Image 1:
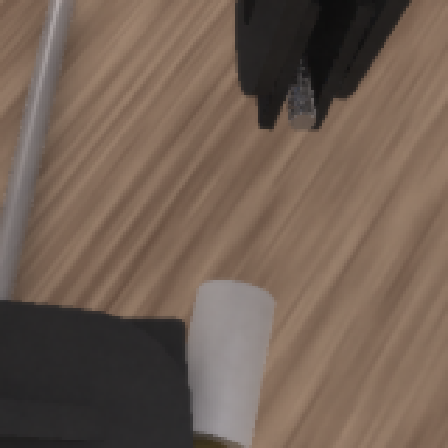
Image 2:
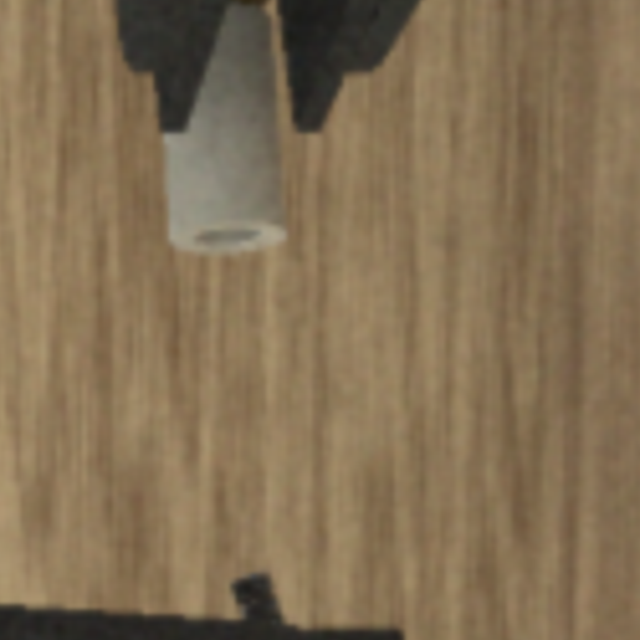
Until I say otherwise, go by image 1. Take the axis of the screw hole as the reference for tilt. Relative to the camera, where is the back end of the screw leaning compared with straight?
Away from the camera
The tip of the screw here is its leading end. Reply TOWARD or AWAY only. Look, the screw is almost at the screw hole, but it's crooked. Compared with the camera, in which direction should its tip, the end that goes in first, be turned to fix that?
AWAY
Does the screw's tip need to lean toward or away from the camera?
It needs to lean away from the camera.
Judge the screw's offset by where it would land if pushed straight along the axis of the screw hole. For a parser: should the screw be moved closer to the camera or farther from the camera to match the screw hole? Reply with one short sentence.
It should be moved closer to the camera.
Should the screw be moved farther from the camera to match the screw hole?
No
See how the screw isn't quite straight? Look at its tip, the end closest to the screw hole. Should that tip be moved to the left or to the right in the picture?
Left
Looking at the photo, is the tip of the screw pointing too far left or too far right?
It's pointing too far right.
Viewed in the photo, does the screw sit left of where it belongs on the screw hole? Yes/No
No
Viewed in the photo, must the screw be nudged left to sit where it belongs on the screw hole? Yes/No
Yes
